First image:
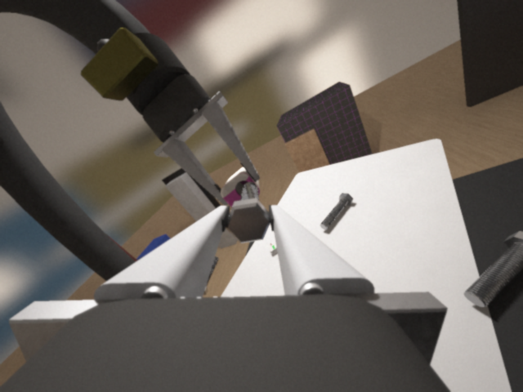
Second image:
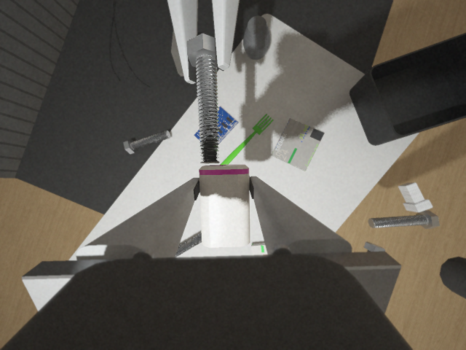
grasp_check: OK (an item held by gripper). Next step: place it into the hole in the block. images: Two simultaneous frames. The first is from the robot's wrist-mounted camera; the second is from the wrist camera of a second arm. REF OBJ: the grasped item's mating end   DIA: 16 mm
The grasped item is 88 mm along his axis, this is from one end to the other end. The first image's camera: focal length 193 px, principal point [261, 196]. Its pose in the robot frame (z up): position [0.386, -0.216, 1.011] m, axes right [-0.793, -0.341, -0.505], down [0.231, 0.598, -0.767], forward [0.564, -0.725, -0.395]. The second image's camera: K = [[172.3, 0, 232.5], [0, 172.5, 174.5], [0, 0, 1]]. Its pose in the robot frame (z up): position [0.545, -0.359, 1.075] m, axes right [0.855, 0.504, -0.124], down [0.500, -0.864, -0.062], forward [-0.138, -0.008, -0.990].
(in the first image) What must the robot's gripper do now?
Shift the item 7.0 mm left. Then push it straight in.
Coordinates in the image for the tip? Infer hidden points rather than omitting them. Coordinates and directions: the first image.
[250, 189]
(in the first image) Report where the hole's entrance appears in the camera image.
[243, 188]
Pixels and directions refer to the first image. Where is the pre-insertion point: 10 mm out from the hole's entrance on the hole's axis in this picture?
[243, 191]
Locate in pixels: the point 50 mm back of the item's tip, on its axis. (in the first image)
[249, 204]
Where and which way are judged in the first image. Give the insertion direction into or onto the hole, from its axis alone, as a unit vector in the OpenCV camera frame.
[-0.03, -0.27, 0.96]
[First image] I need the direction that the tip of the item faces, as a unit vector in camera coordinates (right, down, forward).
[-0.04, -0.28, 0.96]
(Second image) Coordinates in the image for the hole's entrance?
[216, 165]
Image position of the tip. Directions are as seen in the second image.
[210, 163]
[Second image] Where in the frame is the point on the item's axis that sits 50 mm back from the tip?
[207, 97]
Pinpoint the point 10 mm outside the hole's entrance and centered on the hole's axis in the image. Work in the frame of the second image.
[216, 152]
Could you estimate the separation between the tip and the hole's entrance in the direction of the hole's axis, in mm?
1.6 mm
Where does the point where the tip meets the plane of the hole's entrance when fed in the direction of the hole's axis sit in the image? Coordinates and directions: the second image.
[210, 165]
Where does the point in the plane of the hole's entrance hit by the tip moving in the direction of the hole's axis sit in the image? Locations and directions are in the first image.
[250, 188]
